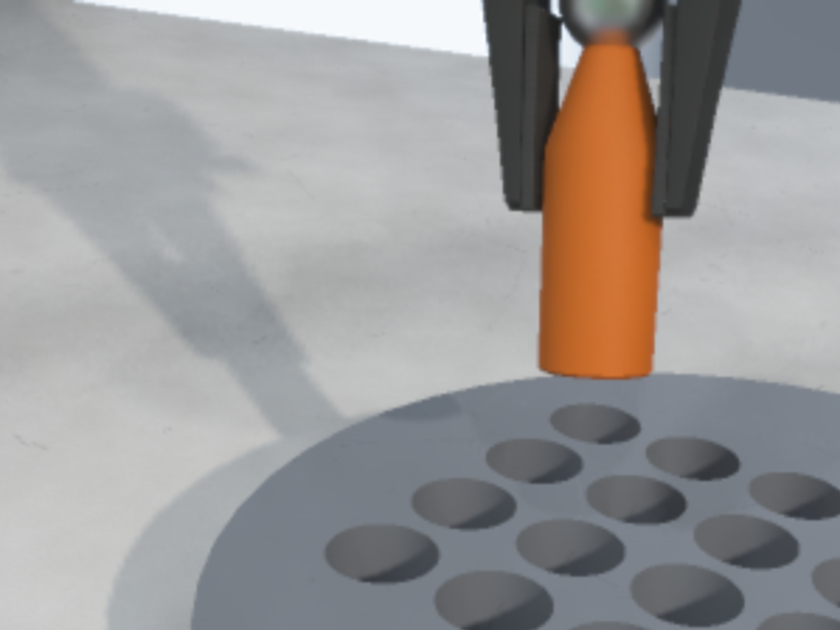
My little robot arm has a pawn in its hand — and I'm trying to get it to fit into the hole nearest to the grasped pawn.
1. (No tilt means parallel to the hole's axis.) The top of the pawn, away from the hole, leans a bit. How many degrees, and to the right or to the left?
4° to the left
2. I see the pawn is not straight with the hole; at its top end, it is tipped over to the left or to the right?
It is tipped to the left.
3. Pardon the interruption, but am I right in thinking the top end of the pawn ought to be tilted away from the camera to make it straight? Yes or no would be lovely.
No
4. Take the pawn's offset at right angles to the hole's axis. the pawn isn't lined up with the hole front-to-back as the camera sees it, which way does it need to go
back, away from the camera
